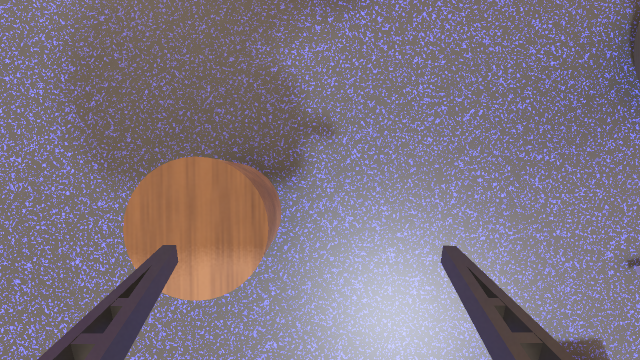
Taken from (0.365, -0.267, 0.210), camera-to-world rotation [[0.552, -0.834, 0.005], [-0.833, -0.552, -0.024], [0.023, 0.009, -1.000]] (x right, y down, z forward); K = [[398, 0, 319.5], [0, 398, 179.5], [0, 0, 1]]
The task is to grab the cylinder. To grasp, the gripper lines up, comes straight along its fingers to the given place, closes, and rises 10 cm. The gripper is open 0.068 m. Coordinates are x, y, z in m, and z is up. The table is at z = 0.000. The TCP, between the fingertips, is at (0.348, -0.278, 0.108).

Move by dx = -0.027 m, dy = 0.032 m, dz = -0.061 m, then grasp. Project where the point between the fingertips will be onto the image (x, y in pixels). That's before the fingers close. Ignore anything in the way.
(208, 236)

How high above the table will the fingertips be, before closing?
0.047 m

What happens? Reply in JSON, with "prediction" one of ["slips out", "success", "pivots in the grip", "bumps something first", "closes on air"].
{"prediction": "success"}

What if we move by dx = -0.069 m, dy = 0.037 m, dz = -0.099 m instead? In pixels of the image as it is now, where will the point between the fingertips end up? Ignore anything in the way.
(172, 290)

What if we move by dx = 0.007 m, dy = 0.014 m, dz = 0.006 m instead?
(276, 200)

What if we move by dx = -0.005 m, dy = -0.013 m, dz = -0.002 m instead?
(340, 295)

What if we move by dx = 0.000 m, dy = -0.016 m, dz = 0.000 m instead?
(362, 287)
